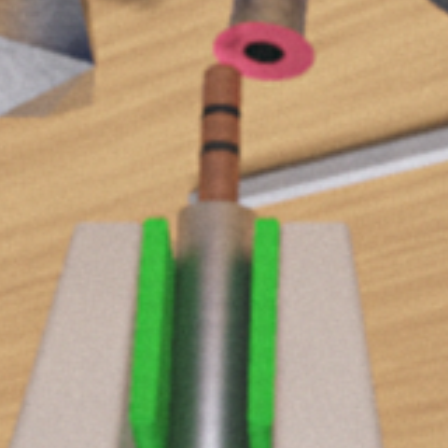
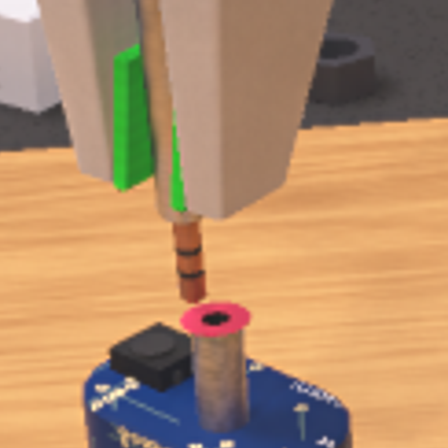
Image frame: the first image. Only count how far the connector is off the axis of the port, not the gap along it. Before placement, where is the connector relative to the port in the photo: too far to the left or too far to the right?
It's too far to the left.

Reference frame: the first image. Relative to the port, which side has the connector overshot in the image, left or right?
Left

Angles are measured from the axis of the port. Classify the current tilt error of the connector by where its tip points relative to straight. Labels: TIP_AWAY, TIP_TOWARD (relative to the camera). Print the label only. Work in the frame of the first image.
TIP_TOWARD

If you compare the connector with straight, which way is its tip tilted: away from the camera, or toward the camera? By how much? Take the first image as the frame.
Toward the camera, 6.1 degrees

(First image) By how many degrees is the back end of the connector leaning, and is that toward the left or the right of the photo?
5.6°, toward the right.
